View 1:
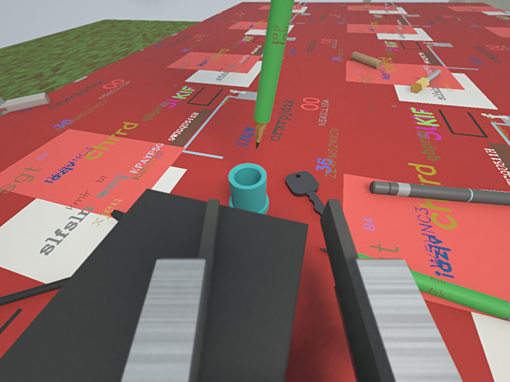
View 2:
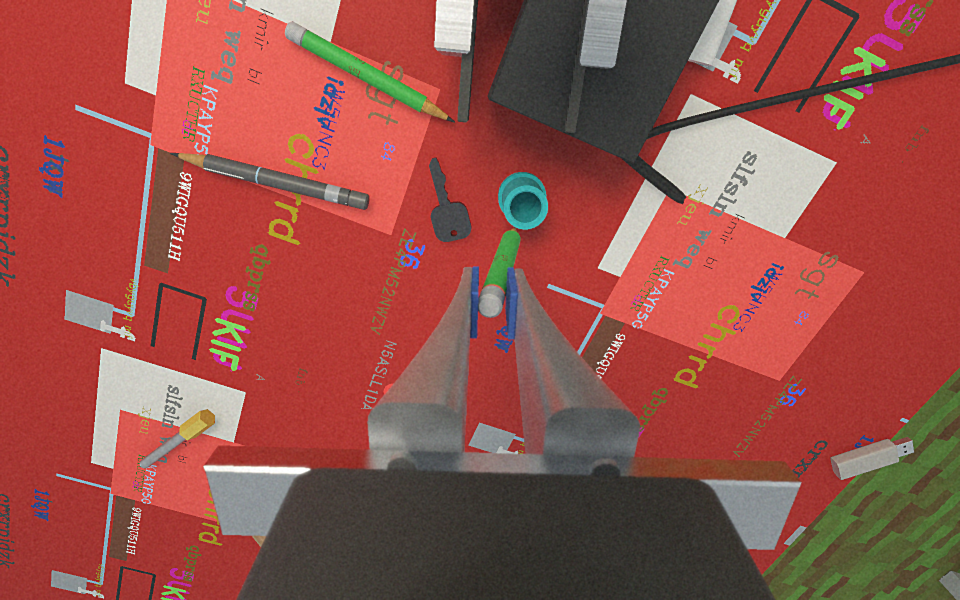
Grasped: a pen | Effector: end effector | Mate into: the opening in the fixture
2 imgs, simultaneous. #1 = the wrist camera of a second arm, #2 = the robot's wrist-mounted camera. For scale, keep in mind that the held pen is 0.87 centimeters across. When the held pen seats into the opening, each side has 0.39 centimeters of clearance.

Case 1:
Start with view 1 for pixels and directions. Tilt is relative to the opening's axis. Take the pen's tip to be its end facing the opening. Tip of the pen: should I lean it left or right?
Right.

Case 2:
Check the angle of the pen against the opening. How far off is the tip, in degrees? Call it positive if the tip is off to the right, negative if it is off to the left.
-9.1°

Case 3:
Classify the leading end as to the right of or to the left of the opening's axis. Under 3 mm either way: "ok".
right

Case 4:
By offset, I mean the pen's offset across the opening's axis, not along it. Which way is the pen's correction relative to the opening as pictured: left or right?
Left

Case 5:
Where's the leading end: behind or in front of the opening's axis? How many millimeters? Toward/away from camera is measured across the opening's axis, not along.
7 mm behind

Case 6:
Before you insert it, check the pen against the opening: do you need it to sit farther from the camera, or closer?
Closer

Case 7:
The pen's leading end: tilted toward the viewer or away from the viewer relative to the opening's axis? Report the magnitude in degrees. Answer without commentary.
0.8° toward
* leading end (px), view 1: (256, 148)
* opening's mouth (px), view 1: (247, 175)
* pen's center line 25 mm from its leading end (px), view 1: (264, 106)
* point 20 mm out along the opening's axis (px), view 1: (245, 148)
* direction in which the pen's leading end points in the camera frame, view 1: [-0.13, 0.69, 0.71]
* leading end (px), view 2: (514, 228)
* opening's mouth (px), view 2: (525, 207)
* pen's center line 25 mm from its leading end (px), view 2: (509, 243)
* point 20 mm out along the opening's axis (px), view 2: (529, 217)
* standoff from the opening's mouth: 15 mm
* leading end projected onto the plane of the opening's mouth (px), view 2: (512, 220)
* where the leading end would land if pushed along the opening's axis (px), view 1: (257, 167)
